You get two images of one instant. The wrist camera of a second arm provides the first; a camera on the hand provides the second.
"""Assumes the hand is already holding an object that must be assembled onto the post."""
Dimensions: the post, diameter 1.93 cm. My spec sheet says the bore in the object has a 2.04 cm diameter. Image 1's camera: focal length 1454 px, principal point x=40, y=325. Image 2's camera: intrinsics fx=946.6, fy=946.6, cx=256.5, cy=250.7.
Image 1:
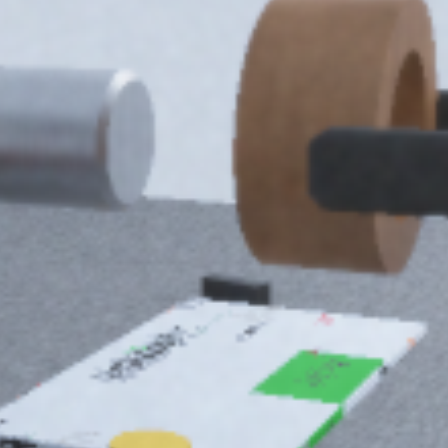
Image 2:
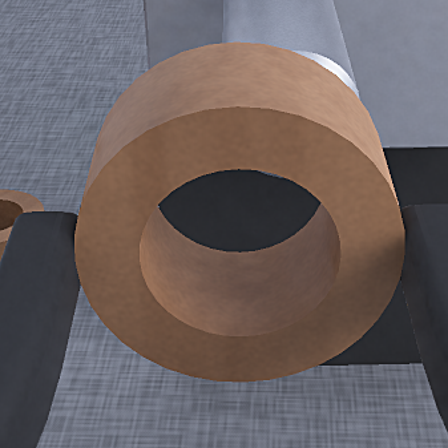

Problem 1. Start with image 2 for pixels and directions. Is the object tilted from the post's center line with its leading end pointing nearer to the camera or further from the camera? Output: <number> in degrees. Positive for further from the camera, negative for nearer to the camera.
0

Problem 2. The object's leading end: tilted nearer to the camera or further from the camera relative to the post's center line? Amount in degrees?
0°

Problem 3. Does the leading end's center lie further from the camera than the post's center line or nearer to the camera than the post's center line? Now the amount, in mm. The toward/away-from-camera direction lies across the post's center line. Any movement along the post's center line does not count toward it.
nearer, 4.0 mm

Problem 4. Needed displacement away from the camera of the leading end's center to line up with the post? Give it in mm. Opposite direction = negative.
4.0

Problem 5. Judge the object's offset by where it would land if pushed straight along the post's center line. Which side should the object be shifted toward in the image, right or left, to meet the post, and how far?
Right, 7.2 mm

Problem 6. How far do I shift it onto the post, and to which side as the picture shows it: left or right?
7.2 mm to the right
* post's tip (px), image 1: x=132, y=142
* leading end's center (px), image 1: x=275, y=130
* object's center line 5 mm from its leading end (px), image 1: x=315, y=132
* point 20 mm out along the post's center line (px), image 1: x=275, y=149
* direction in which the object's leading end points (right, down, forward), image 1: [-0.90, -0.10, 0.43]
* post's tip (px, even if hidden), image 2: x=292, y=120
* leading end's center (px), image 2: x=238, y=178
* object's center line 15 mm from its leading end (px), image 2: x=240, y=250
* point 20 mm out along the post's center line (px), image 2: x=301, y=193
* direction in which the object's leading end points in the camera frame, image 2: [-0.03, -0.55, 0.83]
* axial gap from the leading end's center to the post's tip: 22.3 mm
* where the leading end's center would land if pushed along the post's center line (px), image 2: x=237, y=97
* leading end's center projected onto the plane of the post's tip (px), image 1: x=110, y=122
